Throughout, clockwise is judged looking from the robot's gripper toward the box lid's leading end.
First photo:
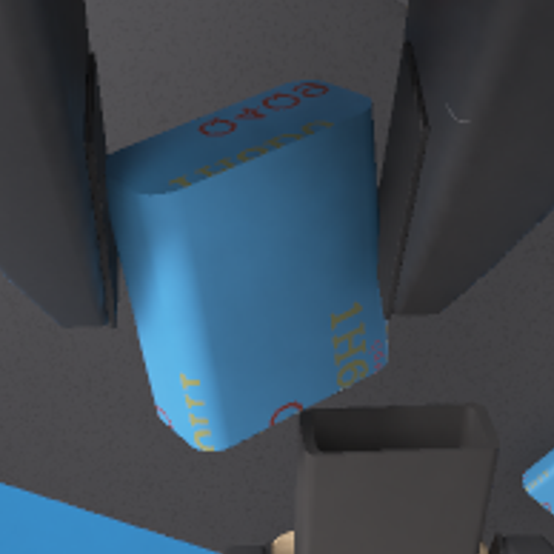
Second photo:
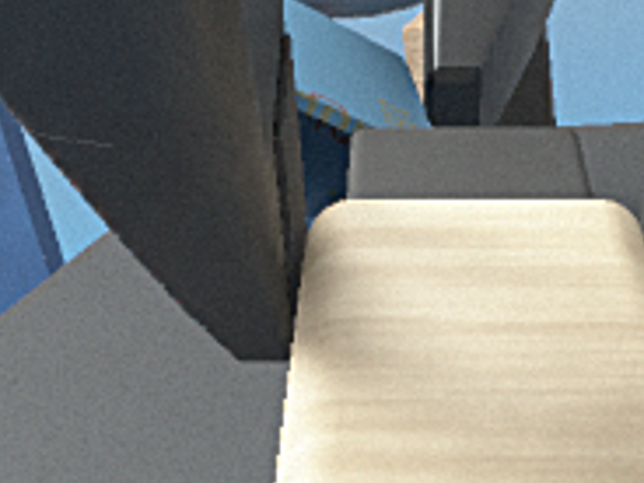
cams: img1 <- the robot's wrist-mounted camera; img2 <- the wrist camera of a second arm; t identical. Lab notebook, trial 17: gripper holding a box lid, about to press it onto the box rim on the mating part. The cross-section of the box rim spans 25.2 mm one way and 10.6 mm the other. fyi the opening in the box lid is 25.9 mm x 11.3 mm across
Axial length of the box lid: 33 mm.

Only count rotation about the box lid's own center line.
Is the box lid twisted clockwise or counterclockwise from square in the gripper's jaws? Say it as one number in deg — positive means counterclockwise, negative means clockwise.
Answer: 30

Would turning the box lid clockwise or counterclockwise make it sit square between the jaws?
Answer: clockwise
